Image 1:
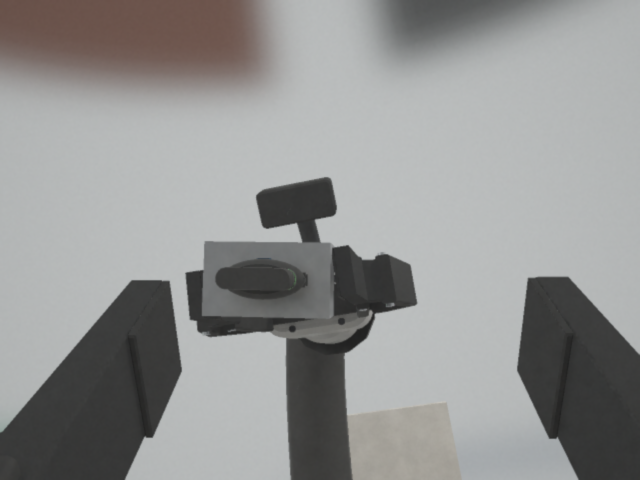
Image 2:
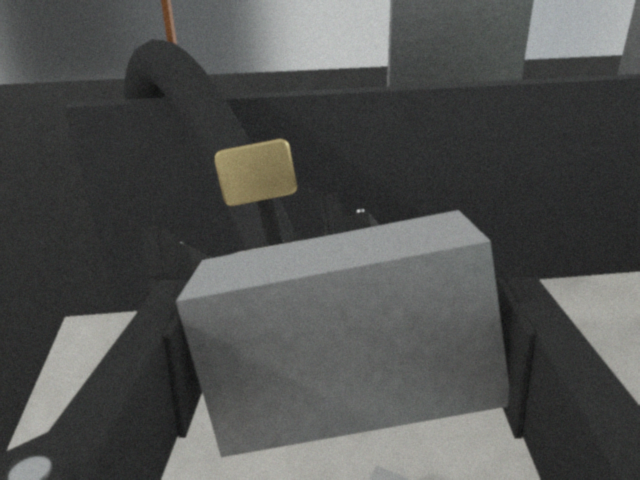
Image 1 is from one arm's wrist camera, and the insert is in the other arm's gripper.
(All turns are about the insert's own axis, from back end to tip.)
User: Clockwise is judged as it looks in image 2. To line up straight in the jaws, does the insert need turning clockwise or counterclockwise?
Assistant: Clockwise
